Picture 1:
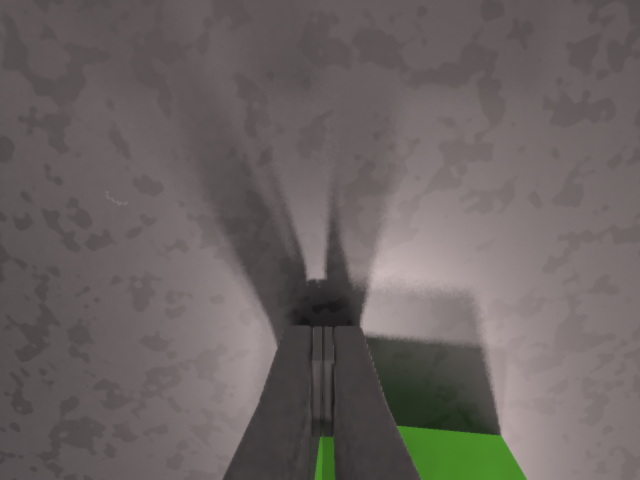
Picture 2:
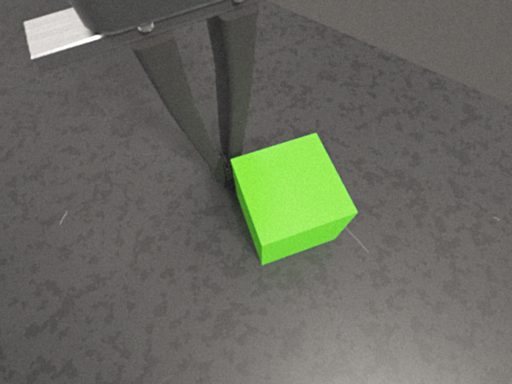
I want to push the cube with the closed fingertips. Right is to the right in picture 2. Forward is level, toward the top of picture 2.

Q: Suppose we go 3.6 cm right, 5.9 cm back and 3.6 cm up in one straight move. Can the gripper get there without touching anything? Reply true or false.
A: false
